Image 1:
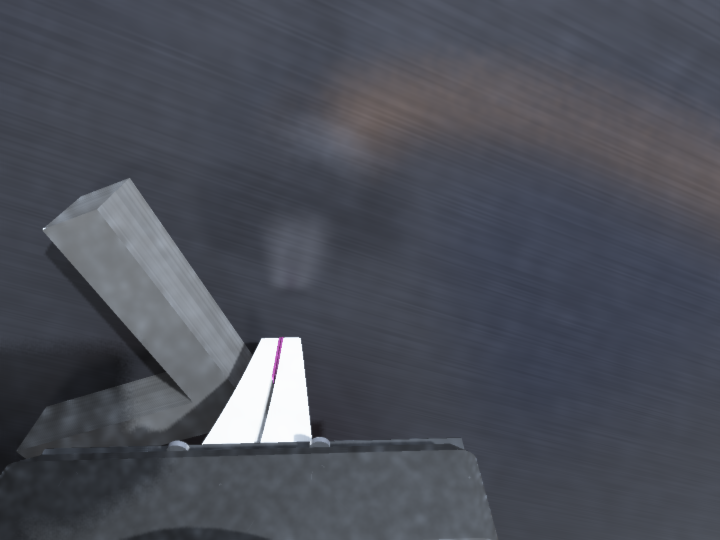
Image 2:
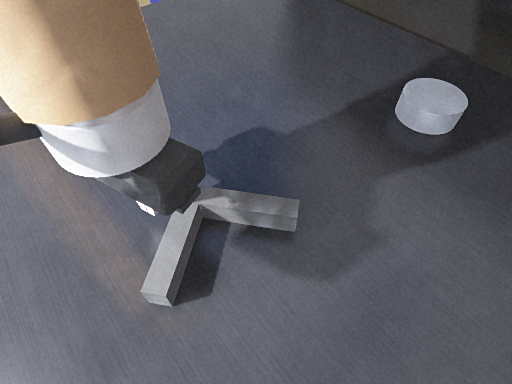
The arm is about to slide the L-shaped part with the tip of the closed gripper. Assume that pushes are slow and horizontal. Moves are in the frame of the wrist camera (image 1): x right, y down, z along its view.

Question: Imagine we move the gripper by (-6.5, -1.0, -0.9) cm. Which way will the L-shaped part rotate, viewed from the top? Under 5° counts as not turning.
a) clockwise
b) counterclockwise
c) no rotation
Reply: b

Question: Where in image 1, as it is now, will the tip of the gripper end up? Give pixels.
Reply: (85, 315)

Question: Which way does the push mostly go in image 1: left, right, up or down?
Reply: left

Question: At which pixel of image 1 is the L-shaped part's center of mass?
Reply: (152, 368)

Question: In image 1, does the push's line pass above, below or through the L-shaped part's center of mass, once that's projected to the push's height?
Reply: Above it

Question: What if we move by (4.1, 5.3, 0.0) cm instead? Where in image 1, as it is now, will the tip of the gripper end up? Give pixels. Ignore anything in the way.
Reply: (395, 486)

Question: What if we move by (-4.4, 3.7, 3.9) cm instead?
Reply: (199, 409)
